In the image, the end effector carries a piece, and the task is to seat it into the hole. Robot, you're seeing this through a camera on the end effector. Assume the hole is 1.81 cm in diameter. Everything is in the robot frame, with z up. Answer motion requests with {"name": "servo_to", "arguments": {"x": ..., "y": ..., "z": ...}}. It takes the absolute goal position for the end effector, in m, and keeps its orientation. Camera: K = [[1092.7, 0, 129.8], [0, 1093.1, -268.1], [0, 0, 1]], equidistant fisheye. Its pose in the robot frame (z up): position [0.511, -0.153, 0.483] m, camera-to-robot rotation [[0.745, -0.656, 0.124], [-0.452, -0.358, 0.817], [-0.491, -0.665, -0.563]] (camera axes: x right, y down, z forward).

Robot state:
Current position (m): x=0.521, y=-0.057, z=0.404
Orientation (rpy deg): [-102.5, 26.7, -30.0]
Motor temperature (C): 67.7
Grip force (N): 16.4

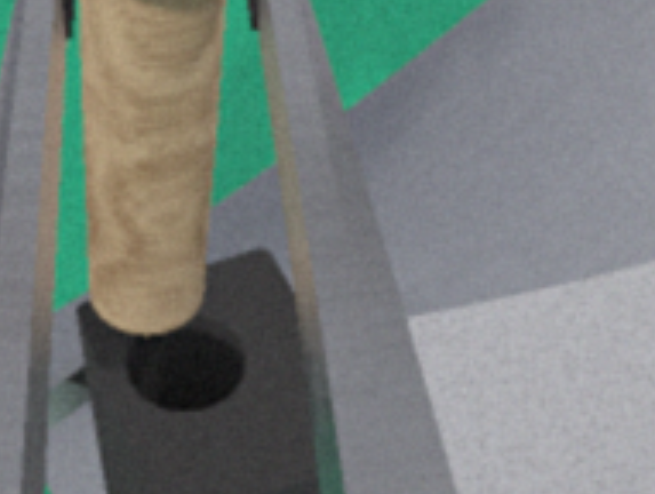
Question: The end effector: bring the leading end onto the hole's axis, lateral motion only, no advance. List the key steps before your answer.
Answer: Now at x=0.521, y=-0.057, z=0.404
Move by x=0.001, y=-0.009, z=-0.001
x: 0.521 + 0.001 = 0.522
y: -0.057 - 0.009 = -0.066
z: 0.404 - 0.001 = 0.403
Answer: {"name": "servo_to", "arguments": {"x": 0.522, "y": -0.066, "z": 0.403}}
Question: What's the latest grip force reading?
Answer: 16.4 N
